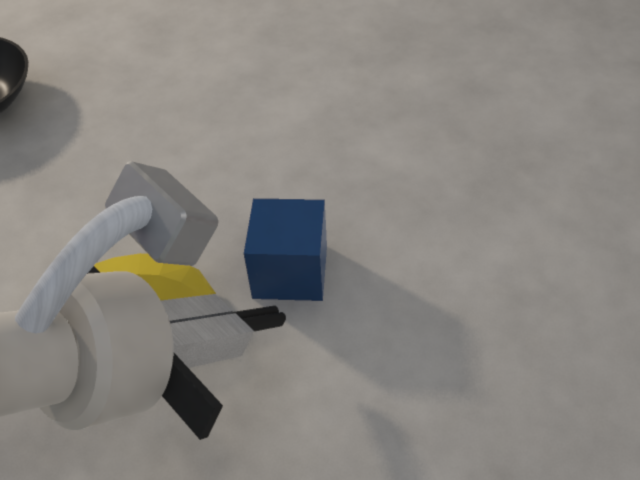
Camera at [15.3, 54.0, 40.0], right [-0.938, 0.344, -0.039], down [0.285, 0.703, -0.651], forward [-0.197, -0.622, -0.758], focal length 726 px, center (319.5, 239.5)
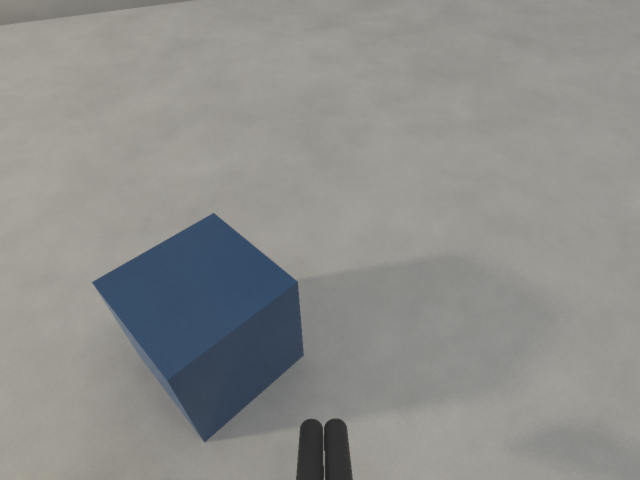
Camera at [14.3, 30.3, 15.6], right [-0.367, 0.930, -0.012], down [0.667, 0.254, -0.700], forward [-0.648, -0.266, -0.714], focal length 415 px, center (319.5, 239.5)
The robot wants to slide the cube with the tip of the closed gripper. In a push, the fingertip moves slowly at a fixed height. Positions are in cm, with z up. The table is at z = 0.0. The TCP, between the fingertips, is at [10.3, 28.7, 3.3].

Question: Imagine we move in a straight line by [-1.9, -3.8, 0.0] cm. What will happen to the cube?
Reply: It slides along with almost no turn.
